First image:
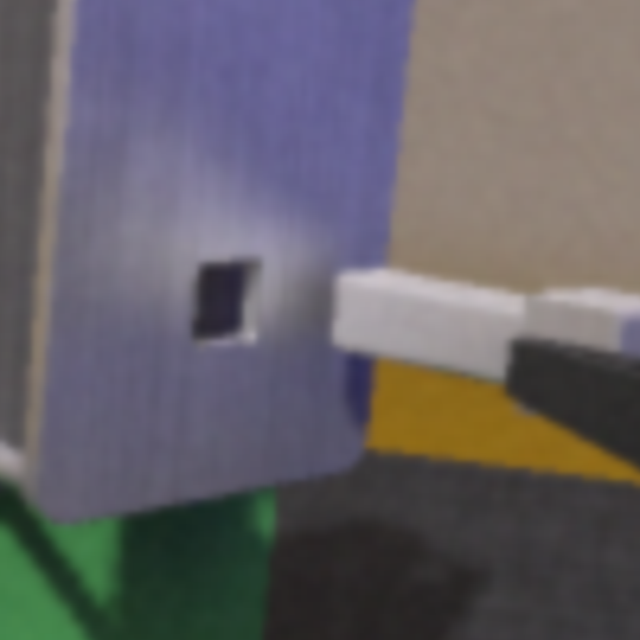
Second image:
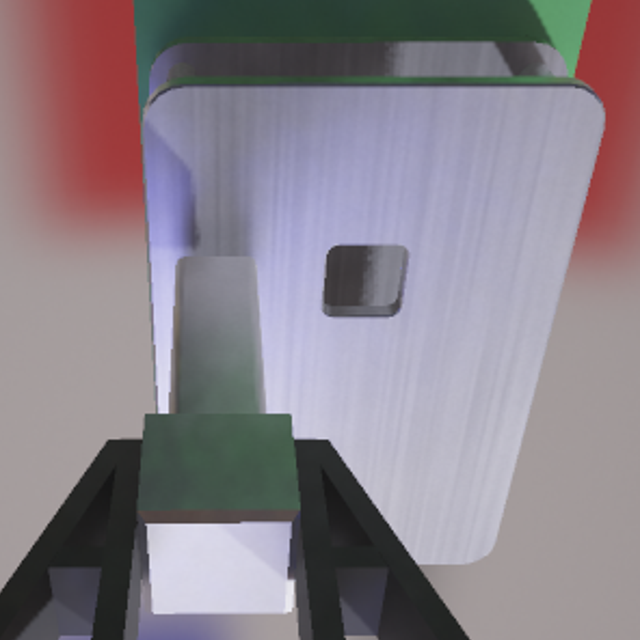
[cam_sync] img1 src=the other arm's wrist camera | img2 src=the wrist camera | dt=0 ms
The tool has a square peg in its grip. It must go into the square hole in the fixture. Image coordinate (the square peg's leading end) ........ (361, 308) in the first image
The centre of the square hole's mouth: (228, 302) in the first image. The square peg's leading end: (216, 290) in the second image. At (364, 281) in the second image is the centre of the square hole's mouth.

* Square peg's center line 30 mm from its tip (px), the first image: (503, 337)
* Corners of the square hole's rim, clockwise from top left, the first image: (199, 262), (263, 259), (256, 340), (192, 346)
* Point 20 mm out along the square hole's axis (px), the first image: (321, 329)
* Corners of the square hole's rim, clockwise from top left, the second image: (327, 245), (409, 245), (399, 315), (322, 316)
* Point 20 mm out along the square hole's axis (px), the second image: (380, 349)
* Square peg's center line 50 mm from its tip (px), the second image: (218, 521)
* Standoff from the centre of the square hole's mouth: 5.1 mm
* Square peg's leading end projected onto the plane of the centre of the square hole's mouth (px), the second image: (216, 274)
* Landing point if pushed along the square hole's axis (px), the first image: (338, 302)

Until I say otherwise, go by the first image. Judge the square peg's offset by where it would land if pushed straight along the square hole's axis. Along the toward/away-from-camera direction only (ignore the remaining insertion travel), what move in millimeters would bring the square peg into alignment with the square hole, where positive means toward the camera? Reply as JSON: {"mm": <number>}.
{"mm": 23.5}

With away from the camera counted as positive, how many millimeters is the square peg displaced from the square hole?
23.5 mm

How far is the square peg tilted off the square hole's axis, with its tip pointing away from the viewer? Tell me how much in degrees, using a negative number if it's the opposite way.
1

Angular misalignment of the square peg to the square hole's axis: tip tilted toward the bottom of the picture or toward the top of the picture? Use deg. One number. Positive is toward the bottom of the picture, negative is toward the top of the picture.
3

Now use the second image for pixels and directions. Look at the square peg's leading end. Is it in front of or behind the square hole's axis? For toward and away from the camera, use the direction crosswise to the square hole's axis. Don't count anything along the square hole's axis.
In front

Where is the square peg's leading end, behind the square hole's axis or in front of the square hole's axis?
In front
